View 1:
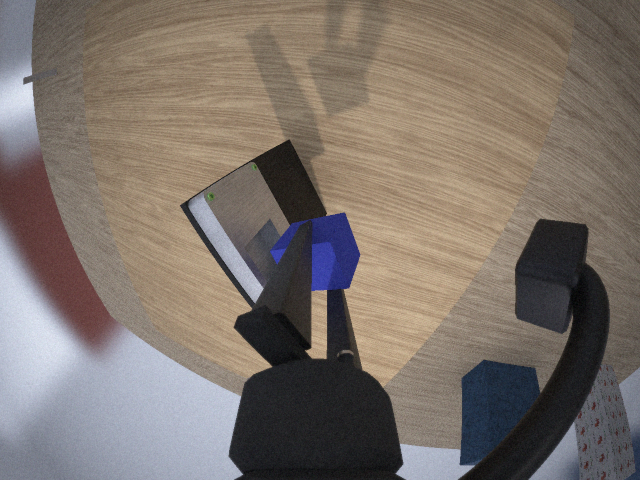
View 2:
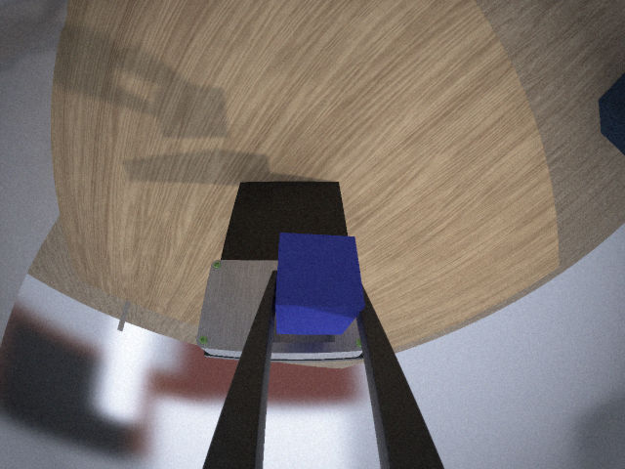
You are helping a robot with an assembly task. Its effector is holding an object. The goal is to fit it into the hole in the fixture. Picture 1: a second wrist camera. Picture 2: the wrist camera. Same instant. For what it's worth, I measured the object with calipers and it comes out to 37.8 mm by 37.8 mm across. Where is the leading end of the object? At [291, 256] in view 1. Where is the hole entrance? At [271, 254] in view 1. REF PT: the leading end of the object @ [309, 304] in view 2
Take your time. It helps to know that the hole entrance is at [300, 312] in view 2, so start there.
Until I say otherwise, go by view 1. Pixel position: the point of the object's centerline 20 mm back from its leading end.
[314, 253]
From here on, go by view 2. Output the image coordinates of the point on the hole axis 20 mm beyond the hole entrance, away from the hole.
[300, 299]
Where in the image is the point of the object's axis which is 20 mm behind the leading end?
[313, 291]
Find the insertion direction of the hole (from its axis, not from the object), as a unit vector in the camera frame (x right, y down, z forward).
[-0.04, 0.65, 0.76]
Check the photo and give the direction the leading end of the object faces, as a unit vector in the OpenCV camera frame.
[-0.12, 0.61, 0.78]
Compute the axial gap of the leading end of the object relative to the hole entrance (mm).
18.4 mm
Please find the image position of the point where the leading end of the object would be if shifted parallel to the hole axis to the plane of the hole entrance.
[308, 315]
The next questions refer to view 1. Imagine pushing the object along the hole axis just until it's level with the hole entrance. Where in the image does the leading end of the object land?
[273, 261]
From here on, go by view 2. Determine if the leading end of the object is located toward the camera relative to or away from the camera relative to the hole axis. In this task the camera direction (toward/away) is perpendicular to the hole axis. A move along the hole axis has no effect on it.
toward
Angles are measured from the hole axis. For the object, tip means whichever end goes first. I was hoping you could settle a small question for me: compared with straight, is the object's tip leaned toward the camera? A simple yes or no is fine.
No
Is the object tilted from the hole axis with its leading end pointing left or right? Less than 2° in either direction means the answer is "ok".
left
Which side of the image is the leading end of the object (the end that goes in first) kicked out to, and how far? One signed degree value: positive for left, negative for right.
5°
